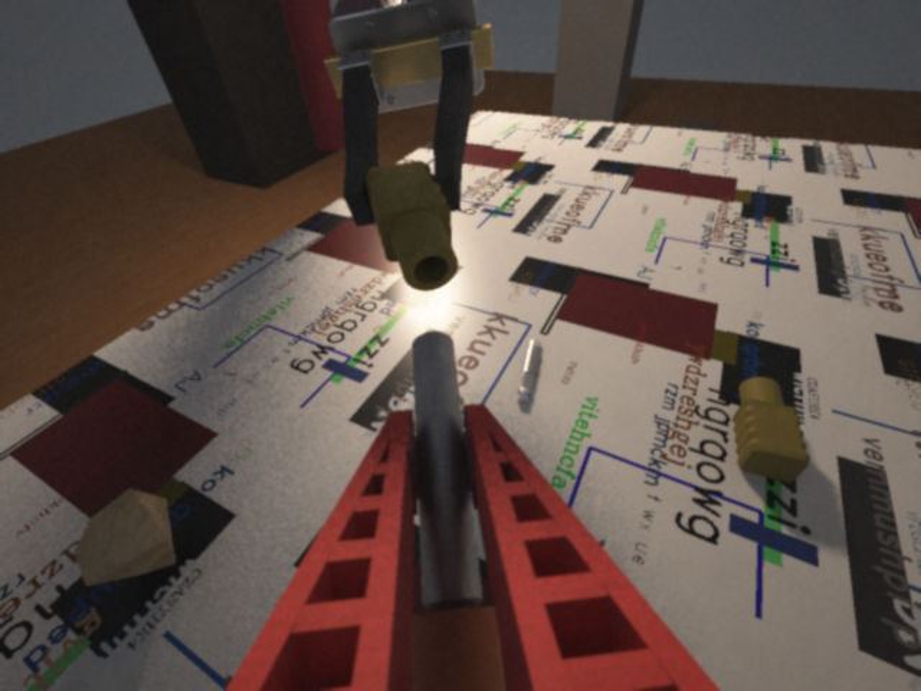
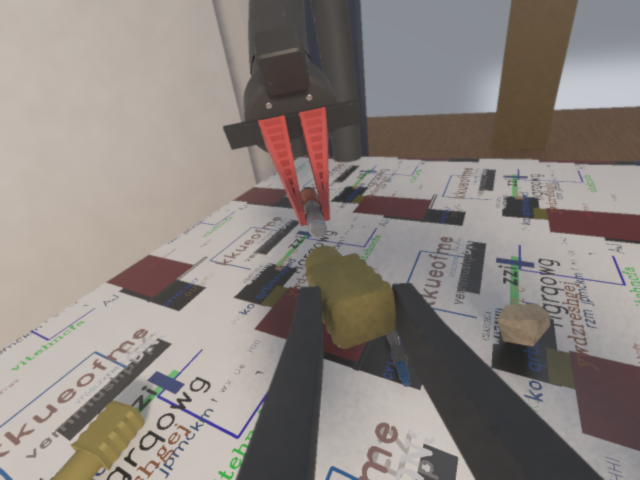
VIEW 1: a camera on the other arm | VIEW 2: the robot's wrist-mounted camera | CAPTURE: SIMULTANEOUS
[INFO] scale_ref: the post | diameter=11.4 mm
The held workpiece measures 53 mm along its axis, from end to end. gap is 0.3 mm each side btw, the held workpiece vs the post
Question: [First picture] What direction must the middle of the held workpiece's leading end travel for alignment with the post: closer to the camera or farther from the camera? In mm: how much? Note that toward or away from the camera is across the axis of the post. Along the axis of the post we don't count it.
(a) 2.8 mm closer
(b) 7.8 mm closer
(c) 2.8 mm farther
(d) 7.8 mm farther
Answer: b
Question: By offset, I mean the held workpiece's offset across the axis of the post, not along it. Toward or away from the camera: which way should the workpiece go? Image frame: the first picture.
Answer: Toward the camera
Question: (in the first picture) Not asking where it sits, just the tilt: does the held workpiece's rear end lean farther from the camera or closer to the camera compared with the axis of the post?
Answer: farther
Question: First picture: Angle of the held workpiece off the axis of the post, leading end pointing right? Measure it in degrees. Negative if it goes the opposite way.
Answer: 11
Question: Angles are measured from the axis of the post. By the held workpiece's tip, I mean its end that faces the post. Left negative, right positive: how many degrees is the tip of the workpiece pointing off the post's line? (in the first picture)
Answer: 11°
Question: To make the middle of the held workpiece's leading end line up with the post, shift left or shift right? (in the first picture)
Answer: left
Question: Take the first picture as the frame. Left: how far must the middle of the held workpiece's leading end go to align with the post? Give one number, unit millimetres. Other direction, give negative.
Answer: 1.3
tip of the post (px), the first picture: (432, 339)
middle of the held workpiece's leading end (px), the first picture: (431, 270)
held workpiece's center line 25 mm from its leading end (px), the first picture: (414, 227)
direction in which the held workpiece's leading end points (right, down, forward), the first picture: [0.29, 0.75, -0.60]
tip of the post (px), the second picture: (317, 229)
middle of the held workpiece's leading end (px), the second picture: (323, 263)
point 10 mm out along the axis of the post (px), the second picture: (319, 234)
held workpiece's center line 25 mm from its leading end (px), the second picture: (339, 284)
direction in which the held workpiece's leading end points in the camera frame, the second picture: [-0.28, -0.31, 0.91]
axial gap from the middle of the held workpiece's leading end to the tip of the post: 34.8 mm
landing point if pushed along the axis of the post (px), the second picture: (318, 241)
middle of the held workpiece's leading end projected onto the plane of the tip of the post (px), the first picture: (438, 355)
